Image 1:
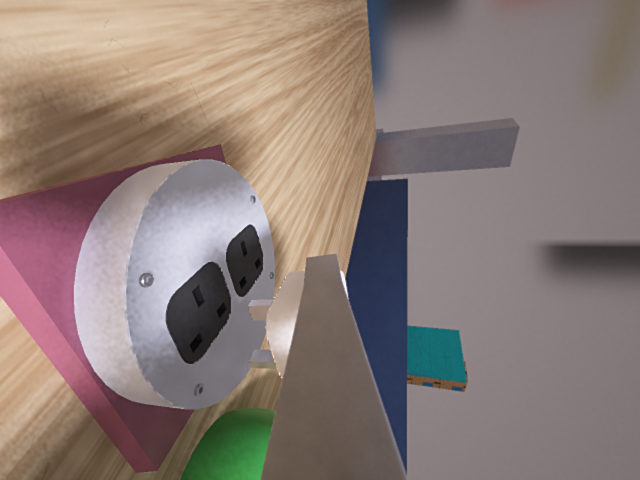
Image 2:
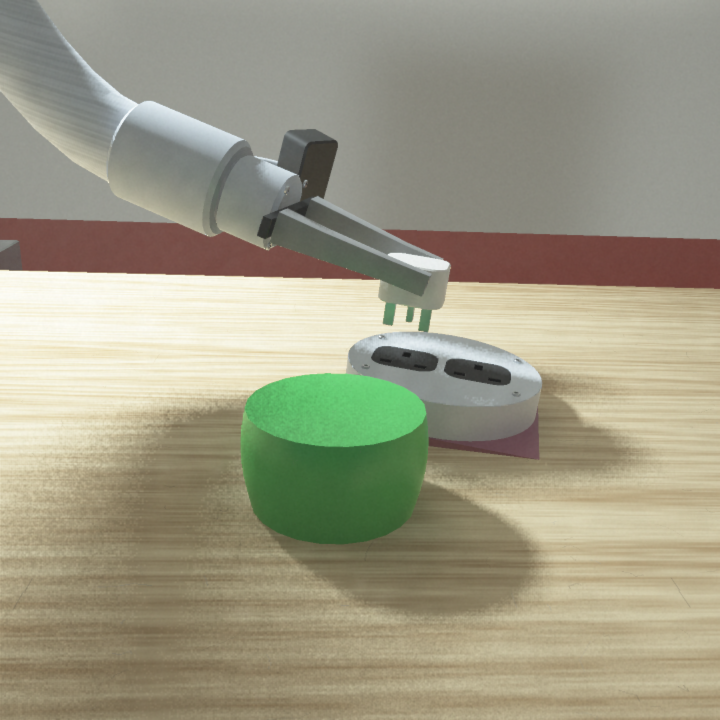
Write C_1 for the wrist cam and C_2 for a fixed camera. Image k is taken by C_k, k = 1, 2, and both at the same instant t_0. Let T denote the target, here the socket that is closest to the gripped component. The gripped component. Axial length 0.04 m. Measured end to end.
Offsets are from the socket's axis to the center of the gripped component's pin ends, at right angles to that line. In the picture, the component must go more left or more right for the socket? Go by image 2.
More right

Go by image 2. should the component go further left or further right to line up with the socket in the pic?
further right

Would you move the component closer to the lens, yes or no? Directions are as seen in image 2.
No

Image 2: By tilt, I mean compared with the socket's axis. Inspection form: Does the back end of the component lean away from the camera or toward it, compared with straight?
The back end leans 3° away from the camera.

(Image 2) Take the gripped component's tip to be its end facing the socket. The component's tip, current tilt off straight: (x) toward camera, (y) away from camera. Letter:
x
